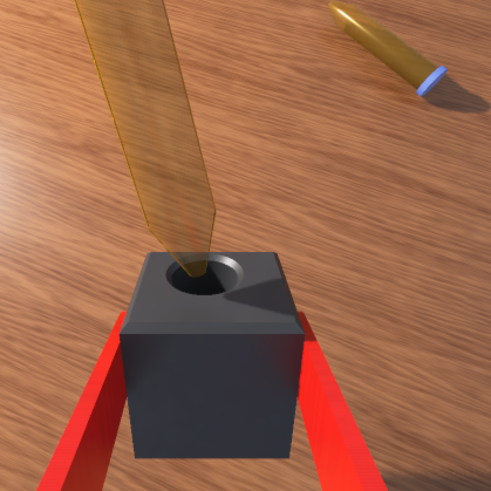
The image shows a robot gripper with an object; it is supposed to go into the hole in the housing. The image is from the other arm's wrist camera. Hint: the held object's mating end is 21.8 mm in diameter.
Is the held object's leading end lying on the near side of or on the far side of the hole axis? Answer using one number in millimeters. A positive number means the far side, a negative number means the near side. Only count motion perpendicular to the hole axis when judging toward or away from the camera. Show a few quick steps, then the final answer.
Leading end at [197, 272], hole at [204, 272]
Gap along the axis ≈ 9.0 mm
Pushed straight in, it lands at [198, 295]
Its miss has a component of 23.1 px to the near side
Scale that way ≈ 1.58 px/mm
Offset = 23.1 / 1.58 = 14.6 mm
=> -14.6
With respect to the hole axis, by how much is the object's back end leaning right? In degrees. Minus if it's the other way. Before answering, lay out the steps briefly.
Leading end at [197, 272]
50 mm back along its center line: [153, 119]
If it were straight, that would be at [195, 115]
The difference has a component of 42.0 px left
At about 3.61 px/mm, that's 42.0 / 3.61 = 11.6 mm
Its back end leans asin(11.6 / 50) = 13° that way, so its leading end points right
=> -13
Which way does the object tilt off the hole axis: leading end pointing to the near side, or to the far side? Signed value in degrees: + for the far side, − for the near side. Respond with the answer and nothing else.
-3
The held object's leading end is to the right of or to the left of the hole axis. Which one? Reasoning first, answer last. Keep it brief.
Leading end at [197, 272], hole at [204, 272]
Gap along the axis ≈ 9.0 mm
Pushed straight in, it lands at [198, 295]
Its miss has a component of 6.9 px left
Scale that way ≈ 2.81 px/mm
Offset = 6.9 / 2.81 = 2.5 mm
=> left
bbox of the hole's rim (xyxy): [171, 256, 238, 291]
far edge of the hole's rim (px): [204, 256]
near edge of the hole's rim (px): [205, 291]
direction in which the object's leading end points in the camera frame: [0.23, 0.91, 0.33]
